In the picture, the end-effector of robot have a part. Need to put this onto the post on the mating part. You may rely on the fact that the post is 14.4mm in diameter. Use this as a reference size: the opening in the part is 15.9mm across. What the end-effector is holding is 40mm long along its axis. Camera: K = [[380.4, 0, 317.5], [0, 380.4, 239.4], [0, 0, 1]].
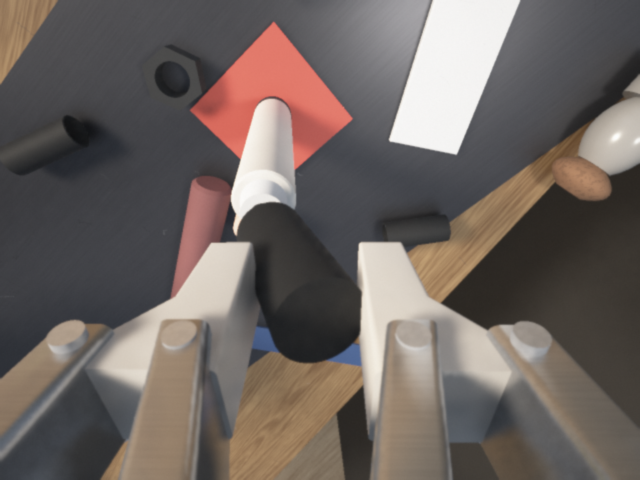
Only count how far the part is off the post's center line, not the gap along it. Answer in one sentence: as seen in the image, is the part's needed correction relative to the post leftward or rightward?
Its needed correction is leftward.

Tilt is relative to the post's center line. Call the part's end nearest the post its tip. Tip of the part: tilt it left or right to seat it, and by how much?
Right by 14°

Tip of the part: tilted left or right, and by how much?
Left by 14°

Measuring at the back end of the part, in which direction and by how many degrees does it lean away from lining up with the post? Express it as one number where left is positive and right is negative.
-14°

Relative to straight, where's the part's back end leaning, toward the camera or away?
It's leaning toward the camera.
